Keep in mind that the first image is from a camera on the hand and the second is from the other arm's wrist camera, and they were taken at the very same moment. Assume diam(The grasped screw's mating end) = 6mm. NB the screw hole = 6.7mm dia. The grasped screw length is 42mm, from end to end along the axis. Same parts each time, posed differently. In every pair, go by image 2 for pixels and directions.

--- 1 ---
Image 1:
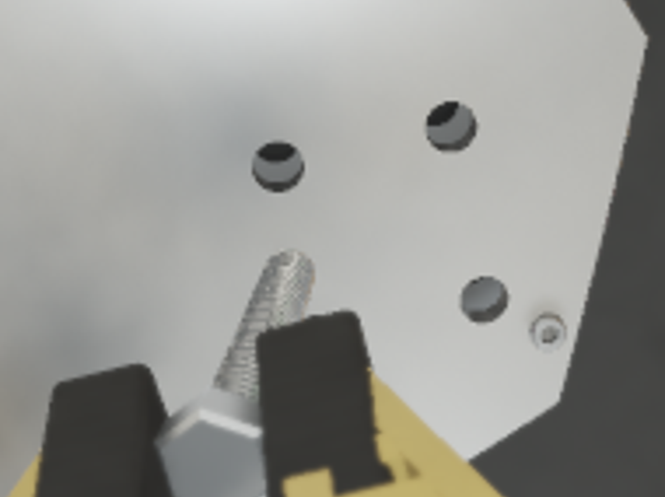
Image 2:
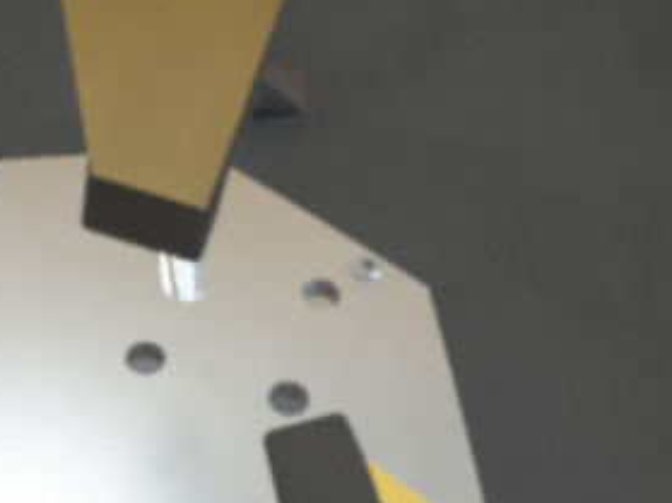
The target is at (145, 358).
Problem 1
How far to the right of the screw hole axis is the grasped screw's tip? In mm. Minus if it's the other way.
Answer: 5.9
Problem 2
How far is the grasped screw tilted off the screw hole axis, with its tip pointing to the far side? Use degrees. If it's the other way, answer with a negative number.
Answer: 10
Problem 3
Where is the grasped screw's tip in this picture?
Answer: (185, 286)

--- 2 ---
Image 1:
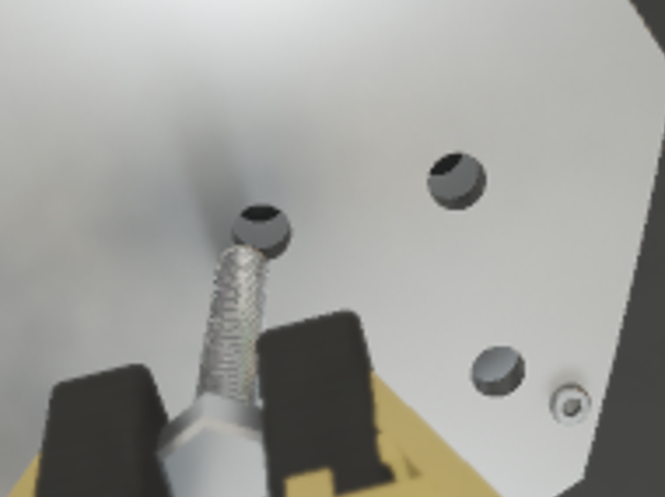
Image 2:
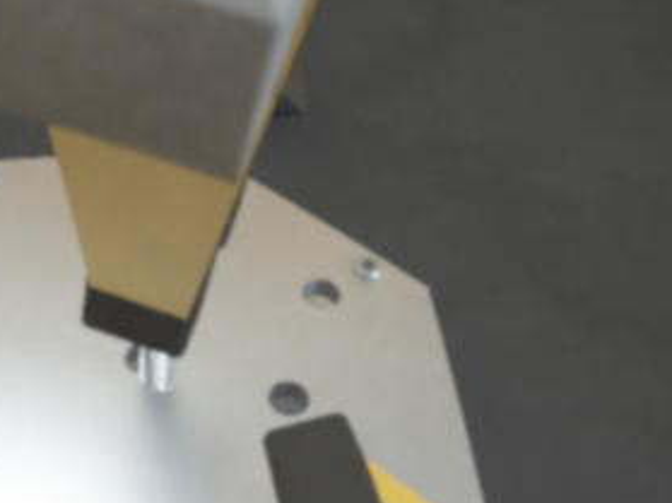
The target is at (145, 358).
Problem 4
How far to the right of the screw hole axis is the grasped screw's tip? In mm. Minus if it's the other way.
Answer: 2.1
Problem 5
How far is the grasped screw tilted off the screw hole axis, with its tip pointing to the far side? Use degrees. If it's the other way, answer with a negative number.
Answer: 5
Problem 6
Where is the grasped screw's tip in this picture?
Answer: (158, 377)

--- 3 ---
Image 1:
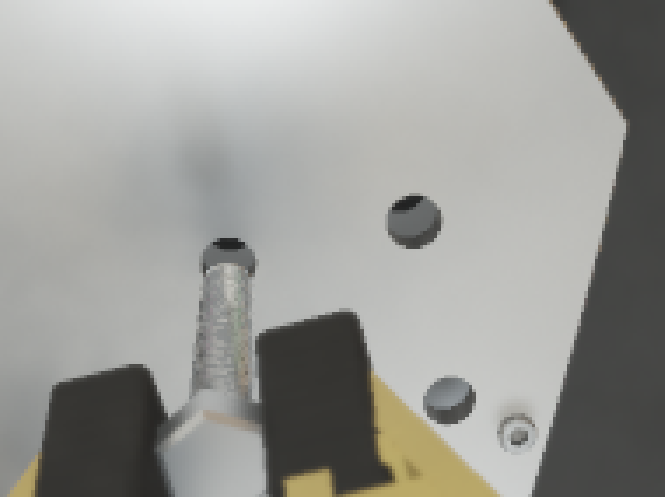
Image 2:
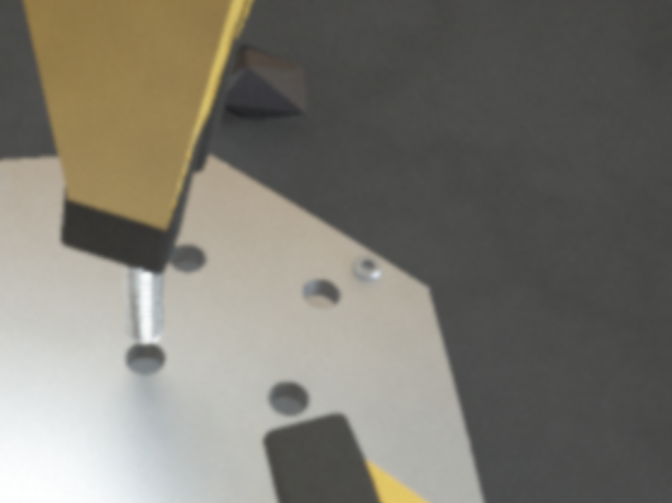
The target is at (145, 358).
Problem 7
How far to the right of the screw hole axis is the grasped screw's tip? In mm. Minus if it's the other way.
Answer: 0.0
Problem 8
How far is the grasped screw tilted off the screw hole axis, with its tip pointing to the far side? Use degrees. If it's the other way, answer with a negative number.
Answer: 0
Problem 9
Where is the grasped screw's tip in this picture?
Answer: (144, 329)

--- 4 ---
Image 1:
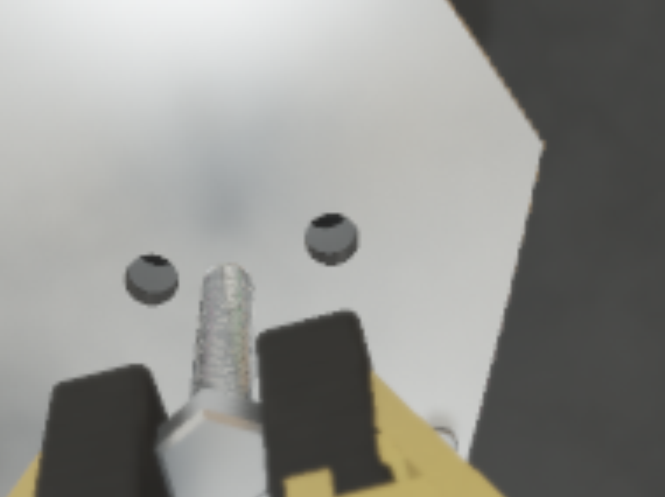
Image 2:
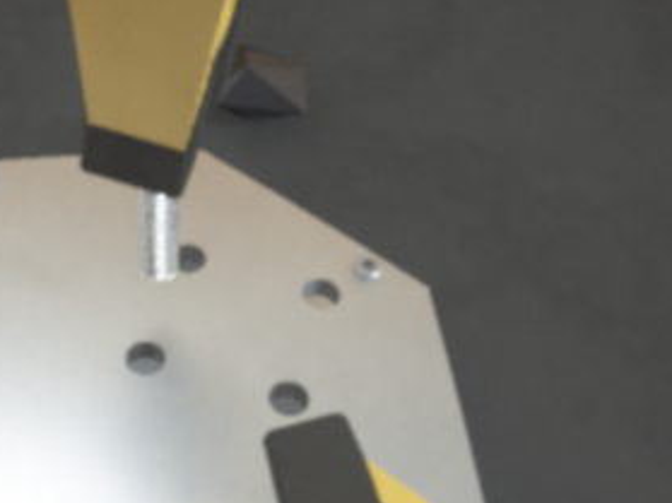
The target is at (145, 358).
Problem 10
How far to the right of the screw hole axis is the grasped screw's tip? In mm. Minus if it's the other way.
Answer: 2.3
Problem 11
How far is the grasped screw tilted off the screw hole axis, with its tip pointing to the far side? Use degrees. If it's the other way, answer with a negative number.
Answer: 0
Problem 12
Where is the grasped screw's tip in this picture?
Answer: (159, 267)

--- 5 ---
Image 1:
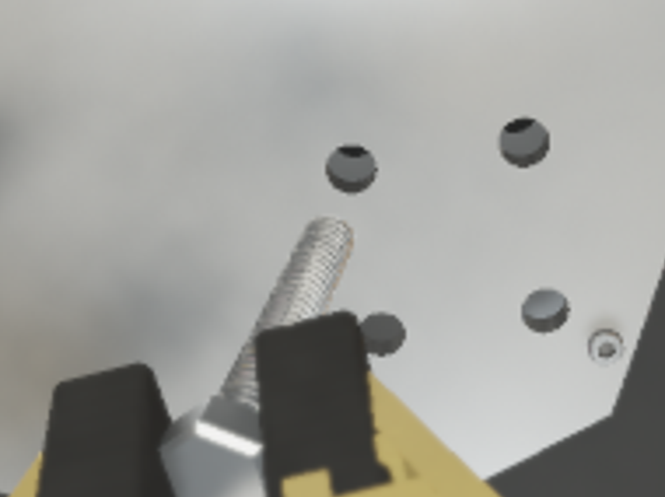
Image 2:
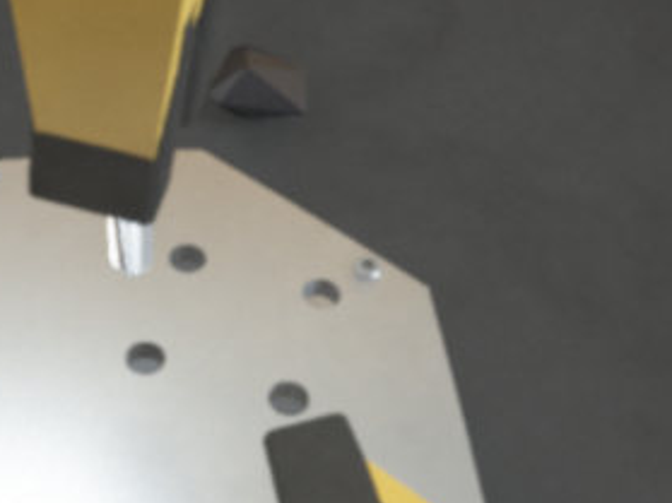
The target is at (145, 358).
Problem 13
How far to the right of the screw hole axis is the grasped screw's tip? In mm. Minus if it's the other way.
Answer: -1.7
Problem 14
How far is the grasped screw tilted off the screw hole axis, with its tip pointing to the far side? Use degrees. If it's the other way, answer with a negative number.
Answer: 12
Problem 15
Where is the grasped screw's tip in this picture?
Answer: (132, 258)

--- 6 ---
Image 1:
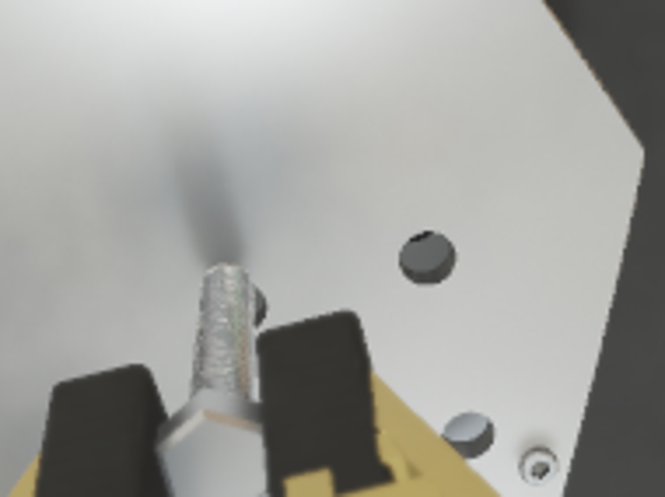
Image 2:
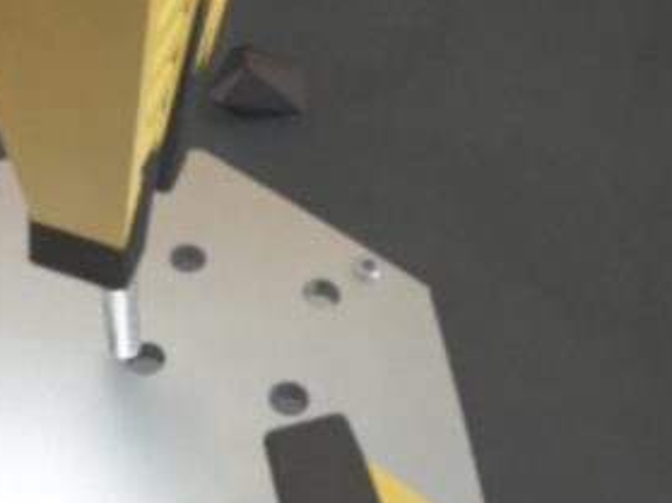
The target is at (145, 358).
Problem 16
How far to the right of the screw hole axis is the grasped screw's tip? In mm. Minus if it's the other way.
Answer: -3.6
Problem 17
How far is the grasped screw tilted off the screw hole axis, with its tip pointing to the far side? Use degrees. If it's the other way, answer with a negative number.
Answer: -1
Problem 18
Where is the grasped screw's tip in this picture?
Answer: (122, 345)
